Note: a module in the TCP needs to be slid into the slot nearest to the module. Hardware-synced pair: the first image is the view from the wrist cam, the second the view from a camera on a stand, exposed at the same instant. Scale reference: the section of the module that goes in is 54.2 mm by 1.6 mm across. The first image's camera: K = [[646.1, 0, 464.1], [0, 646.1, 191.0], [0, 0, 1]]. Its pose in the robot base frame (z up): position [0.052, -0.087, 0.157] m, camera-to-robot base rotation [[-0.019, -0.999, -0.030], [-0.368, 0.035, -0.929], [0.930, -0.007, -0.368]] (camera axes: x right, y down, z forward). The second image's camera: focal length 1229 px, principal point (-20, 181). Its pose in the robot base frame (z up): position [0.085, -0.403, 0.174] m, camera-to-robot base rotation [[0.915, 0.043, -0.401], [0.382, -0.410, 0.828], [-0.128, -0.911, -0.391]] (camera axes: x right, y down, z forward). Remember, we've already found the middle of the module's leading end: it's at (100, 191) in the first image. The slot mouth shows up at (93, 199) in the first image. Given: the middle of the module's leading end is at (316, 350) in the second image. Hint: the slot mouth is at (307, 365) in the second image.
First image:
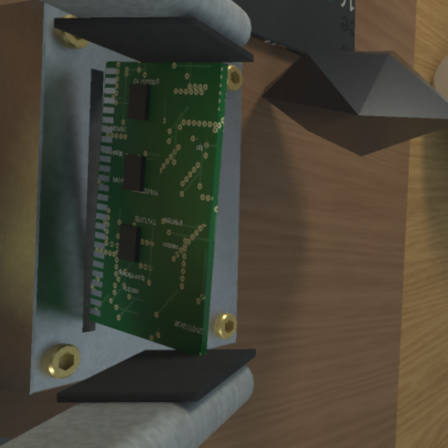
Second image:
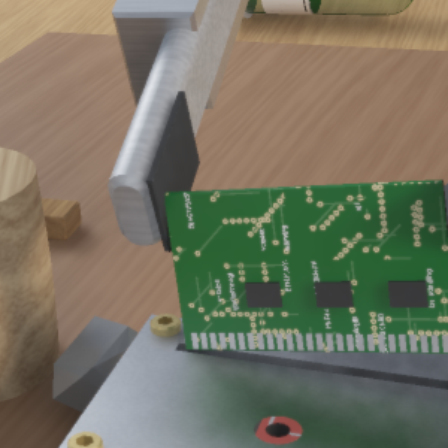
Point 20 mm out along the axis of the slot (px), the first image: (164, 199)
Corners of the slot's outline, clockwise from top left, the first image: (91, 68), (103, 71), (95, 330), (82, 332)
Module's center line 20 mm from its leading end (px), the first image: (162, 202)
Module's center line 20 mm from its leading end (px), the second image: (305, 257)
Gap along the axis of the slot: 3.2 mm
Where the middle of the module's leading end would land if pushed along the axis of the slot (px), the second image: (316, 363)
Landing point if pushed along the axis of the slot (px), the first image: (89, 192)

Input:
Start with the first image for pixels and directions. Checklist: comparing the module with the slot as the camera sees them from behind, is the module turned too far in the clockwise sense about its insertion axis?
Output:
No

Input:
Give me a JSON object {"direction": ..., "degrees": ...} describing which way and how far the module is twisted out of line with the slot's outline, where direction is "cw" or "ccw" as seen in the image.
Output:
{"direction": "ccw", "degrees": 3}

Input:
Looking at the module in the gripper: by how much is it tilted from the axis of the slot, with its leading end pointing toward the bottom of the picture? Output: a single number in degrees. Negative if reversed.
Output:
-6

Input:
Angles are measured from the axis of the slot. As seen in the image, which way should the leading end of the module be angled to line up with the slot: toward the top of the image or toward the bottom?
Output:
bottom

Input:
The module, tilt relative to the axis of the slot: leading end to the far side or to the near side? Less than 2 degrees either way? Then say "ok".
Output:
Far side

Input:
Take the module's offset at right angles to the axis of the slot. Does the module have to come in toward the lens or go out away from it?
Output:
out

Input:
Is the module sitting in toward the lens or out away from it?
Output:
in
